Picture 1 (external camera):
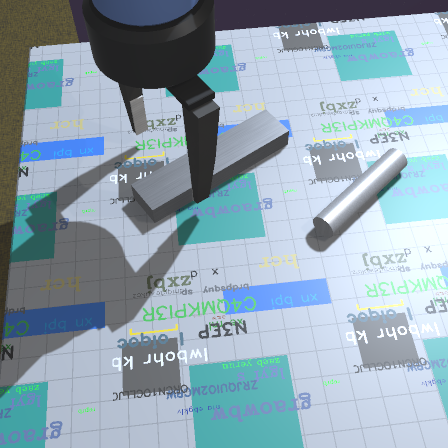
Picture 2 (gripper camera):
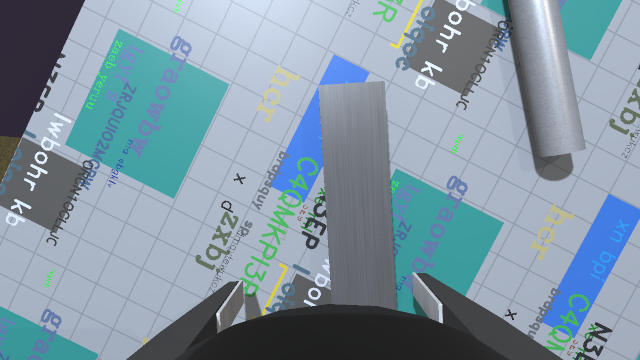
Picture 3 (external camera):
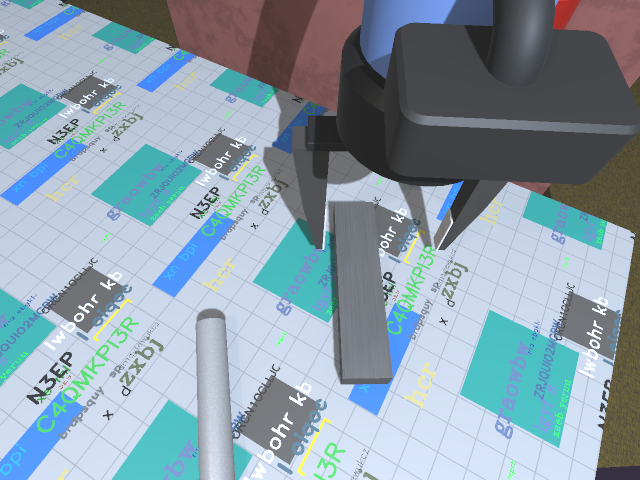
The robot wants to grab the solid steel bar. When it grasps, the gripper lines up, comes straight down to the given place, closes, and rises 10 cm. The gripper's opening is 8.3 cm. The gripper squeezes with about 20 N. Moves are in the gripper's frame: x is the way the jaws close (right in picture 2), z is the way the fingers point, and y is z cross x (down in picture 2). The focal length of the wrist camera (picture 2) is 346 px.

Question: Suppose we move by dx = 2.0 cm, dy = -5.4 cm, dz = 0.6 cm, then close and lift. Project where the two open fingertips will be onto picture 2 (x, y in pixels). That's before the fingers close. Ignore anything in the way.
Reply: (279, 178) and (445, 171)

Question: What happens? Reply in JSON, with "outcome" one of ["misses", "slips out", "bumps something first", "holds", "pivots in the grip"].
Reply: {"outcome": "holds"}

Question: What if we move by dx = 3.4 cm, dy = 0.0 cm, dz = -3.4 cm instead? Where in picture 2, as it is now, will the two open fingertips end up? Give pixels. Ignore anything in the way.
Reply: (309, 319) and (522, 310)
